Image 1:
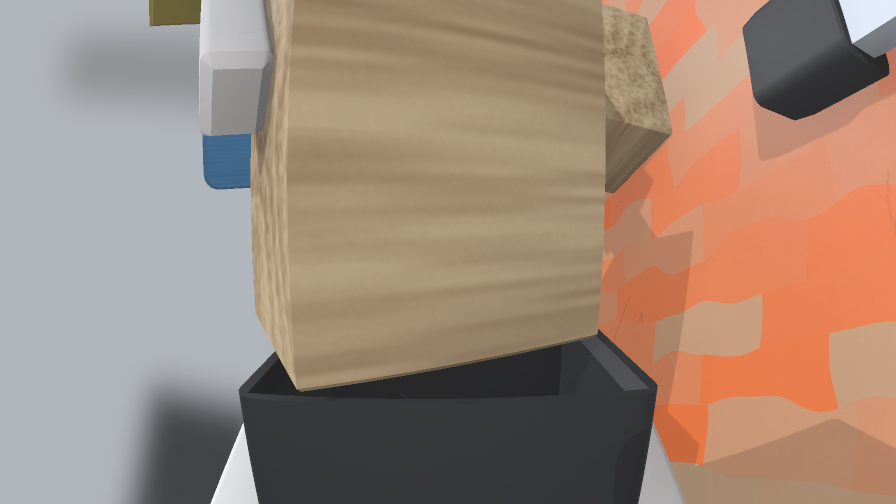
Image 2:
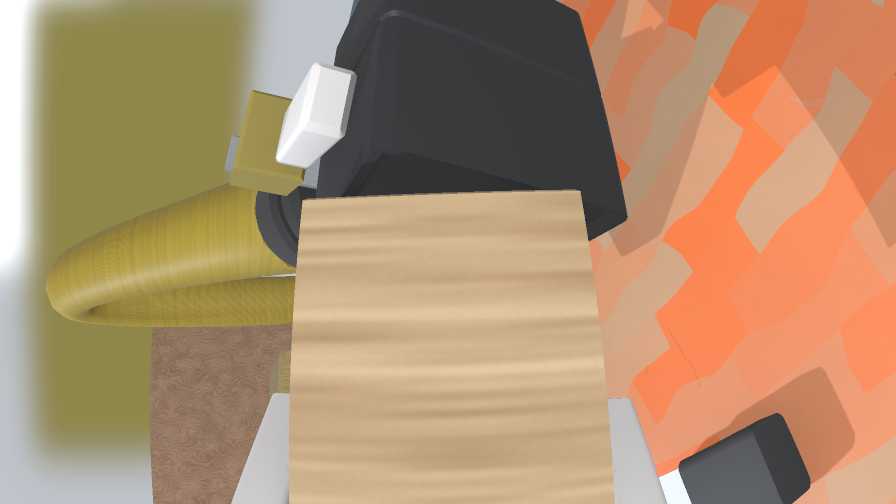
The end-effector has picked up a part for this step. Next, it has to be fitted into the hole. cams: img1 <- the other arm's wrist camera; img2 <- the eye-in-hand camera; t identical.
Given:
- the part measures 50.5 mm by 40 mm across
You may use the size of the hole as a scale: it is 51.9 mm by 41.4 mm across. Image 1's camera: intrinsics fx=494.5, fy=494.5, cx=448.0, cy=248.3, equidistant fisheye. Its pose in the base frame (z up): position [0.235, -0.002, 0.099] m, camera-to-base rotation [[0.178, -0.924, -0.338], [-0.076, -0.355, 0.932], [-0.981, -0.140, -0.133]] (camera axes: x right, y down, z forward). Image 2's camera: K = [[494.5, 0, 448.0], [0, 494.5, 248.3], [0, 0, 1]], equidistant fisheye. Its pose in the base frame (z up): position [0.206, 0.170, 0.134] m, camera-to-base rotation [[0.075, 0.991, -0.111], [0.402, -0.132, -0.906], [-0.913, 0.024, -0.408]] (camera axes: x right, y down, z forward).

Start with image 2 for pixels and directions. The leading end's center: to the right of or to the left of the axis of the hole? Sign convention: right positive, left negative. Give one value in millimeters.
-4.4
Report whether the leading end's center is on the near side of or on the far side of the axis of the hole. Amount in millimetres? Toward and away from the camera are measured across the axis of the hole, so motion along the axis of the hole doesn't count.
near side, 4.3 mm
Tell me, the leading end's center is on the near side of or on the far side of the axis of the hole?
near side
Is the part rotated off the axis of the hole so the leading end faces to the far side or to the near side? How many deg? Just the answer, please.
0°
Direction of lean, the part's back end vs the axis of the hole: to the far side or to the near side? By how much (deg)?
0°
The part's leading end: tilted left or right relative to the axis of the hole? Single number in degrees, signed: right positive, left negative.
-1
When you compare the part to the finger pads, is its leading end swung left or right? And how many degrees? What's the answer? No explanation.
left, 3°
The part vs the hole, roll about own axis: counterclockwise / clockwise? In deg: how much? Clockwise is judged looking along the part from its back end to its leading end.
counterclockwise, 28°
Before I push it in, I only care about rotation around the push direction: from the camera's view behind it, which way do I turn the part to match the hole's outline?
Clockwise
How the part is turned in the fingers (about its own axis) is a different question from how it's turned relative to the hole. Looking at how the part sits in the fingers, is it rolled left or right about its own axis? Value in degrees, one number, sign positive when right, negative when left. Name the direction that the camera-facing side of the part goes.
0
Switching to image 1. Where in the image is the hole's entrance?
(447, 345)
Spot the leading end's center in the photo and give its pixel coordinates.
(413, 329)
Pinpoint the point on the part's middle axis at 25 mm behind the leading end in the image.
(413, 187)
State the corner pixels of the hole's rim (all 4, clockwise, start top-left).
(327, 314), (563, 312), (631, 384), (265, 388)
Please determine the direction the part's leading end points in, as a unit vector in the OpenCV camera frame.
[-0.01, 0.99, 0.12]
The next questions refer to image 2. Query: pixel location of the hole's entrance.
(463, 233)
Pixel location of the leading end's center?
(443, 236)
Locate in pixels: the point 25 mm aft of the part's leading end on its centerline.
(446, 351)
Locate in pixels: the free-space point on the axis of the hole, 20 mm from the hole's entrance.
(466, 320)
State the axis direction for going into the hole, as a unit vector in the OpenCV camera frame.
[-0.02, -0.92, 0.39]
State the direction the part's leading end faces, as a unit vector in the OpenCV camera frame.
[-0.03, -0.92, 0.38]
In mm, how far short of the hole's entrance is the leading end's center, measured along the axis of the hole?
2.4 mm
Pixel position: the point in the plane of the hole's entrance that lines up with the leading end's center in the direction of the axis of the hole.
(442, 226)
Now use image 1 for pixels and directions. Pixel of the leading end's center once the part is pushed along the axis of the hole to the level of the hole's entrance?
(413, 342)
